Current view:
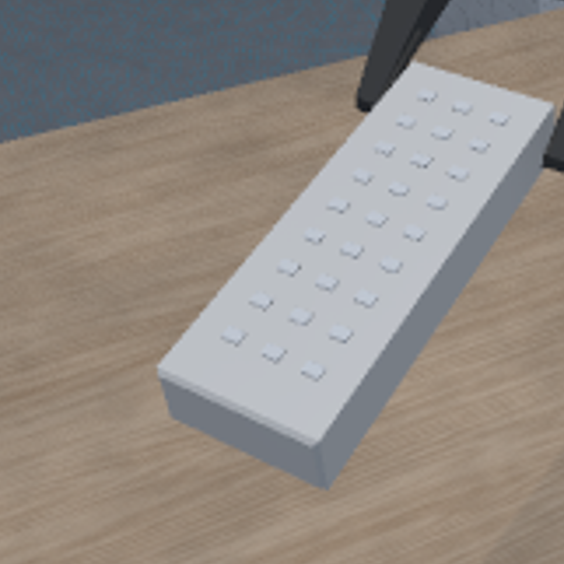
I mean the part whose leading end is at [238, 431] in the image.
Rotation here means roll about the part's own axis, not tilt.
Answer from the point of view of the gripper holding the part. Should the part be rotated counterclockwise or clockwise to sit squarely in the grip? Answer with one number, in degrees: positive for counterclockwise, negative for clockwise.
+8.5
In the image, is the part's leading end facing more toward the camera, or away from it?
Toward
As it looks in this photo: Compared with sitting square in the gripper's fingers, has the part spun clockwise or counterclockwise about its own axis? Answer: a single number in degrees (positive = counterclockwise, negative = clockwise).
+8.5
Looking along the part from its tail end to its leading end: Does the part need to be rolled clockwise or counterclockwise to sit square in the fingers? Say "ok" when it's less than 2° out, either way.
Counterclockwise
